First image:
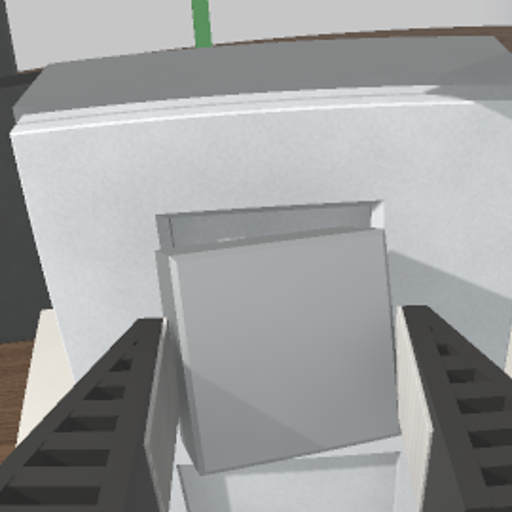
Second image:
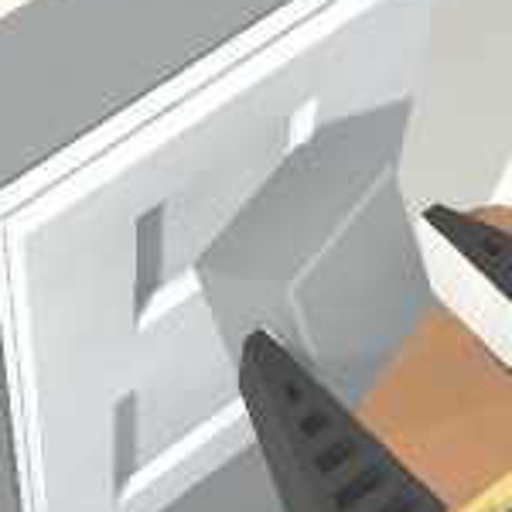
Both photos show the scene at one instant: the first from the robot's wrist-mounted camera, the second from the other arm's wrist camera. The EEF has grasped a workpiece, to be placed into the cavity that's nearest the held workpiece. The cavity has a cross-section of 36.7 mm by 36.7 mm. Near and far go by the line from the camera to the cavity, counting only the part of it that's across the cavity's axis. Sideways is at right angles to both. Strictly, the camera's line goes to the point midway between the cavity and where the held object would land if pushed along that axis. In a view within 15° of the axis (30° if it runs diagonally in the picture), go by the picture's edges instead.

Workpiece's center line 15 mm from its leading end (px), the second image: (339,289)
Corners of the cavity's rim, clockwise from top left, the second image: (145,218), (308,107), (293,217), (143,322)
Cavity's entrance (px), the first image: (276,301)
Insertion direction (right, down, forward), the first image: [-0.04, -0.57, 0.82]

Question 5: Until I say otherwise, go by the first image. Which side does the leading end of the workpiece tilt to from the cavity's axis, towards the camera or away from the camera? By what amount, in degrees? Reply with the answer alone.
28° away

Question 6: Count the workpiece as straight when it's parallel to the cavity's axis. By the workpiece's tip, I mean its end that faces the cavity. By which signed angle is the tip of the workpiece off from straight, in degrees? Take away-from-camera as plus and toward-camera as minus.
+28°
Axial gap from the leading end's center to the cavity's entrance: 15.1 mm
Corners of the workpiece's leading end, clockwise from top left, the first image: (159,254), (335,231), (352,401), (184,432)

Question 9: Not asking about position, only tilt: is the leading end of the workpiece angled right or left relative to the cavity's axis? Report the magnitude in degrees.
14° left

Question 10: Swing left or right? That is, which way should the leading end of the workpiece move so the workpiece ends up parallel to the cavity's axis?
Right
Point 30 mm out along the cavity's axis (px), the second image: (335,333)
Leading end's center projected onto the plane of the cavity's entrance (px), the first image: (259,282)
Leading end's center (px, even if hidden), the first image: (260,331)
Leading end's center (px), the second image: (268,271)
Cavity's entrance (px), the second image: (223,218)

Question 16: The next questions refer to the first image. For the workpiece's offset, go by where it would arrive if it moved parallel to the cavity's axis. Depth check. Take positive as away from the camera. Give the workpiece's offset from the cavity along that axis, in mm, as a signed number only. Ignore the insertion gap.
-4.3

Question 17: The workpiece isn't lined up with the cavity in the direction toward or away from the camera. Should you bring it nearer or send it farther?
Farther
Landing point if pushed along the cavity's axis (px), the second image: (212,213)
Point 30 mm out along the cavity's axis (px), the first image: (280,409)
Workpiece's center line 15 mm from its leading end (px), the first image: (283,346)

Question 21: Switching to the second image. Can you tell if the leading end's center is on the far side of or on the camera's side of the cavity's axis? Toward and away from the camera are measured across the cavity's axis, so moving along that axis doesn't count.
Camera's side

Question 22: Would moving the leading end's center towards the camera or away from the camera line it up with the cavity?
Away

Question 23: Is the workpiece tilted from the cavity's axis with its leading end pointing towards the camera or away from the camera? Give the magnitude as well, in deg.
20° away

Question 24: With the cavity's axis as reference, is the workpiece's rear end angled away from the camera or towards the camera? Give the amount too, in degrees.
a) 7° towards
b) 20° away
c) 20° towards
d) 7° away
c
